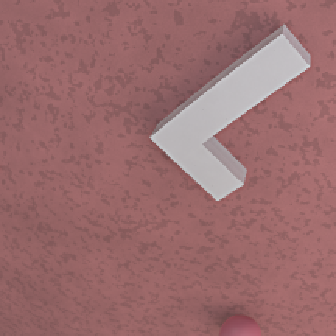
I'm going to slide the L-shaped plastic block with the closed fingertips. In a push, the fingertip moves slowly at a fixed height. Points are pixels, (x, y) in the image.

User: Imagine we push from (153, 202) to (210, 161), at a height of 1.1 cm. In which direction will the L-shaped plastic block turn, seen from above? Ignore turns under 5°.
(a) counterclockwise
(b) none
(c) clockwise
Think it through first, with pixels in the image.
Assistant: In the image, it goes mostly right.
The center of mass is at (221, 117).
The push's line passes below the center of mass.
Pushing right, below the center of mass, turns it counterclockwise.
Answer: a
